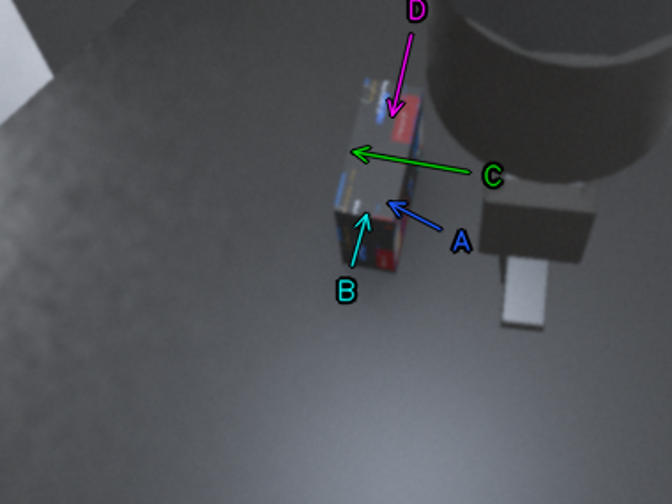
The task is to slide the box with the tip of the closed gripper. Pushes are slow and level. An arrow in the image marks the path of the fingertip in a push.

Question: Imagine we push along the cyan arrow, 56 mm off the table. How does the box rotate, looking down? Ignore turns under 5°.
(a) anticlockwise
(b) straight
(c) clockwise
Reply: b
